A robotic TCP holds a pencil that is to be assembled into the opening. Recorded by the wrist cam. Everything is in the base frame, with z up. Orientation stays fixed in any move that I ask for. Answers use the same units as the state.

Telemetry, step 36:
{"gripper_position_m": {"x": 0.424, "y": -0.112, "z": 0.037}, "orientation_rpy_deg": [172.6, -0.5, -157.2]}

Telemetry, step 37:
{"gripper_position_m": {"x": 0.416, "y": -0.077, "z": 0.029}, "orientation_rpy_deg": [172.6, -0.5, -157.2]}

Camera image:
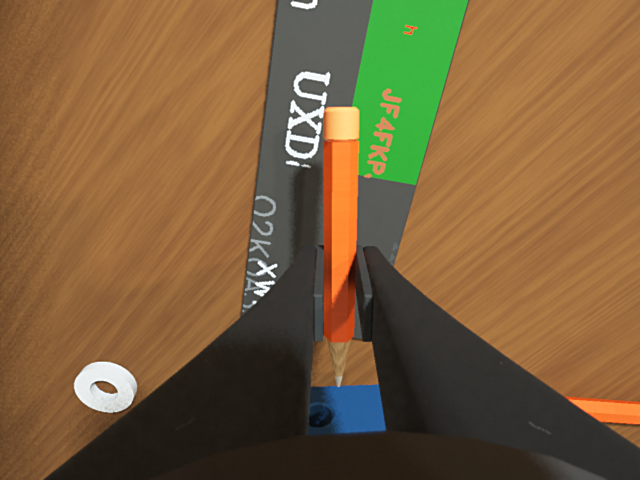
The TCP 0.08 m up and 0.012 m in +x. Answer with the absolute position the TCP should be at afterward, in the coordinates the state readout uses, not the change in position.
{"x": 0.428, "y": -0.077, "z": 0.109}

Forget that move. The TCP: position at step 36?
{"x": 0.424, "y": -0.112, "z": 0.037}
